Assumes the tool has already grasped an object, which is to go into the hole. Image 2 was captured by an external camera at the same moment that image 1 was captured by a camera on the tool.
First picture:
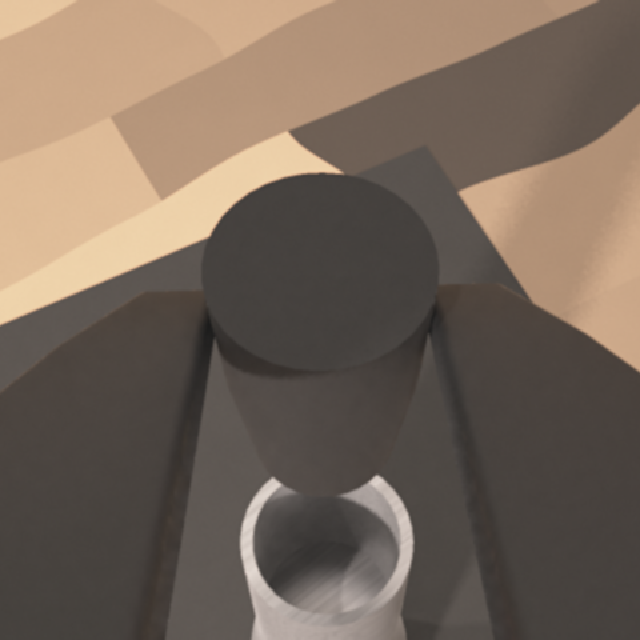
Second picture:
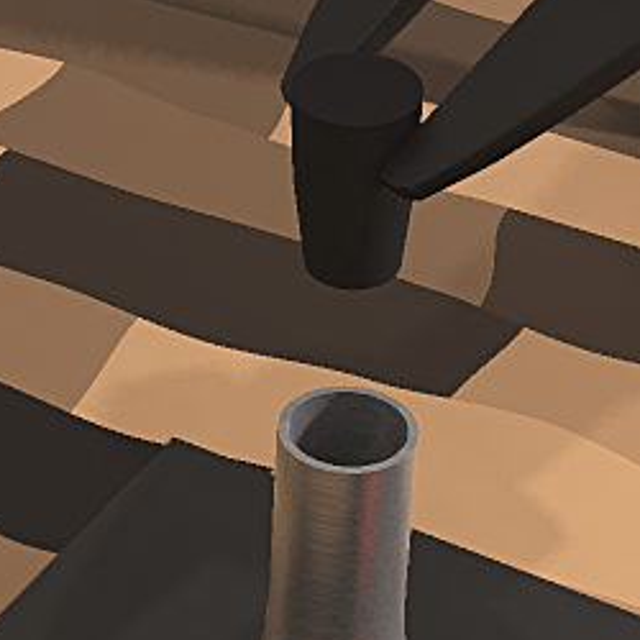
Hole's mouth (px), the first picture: (326, 539)
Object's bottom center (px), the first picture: (323, 430)
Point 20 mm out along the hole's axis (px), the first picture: (325, 486)
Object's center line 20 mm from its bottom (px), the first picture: (321, 336)
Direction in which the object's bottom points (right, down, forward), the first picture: [0.02, 0.52, 0.86]
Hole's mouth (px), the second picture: (348, 428)
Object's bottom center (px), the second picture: (352, 260)
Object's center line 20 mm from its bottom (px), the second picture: (355, 153)
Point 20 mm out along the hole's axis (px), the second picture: (354, 328)
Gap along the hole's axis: 33.5 mm
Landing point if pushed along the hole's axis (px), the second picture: (341, 431)
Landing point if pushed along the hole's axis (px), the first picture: (326, 530)
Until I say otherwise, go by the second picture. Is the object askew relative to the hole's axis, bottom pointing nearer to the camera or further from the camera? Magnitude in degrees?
2 degrees further
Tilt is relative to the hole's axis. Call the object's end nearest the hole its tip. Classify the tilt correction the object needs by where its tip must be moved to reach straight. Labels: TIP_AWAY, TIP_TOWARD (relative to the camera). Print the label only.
TIP_TOWARD
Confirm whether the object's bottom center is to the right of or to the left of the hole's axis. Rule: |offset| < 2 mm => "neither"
neither
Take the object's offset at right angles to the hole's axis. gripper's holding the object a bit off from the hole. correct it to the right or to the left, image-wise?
to the right
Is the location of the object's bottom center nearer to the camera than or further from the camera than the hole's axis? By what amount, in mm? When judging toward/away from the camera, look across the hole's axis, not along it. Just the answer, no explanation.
0.9 mm nearer
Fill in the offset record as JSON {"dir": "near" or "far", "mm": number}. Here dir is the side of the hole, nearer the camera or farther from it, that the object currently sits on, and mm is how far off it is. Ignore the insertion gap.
{"dir": "near", "mm": 0.9}
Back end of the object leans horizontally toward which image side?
Left
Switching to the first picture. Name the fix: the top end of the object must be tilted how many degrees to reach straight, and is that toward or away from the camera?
2 degrees toward the camera
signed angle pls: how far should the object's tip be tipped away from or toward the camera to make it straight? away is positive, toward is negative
+2°
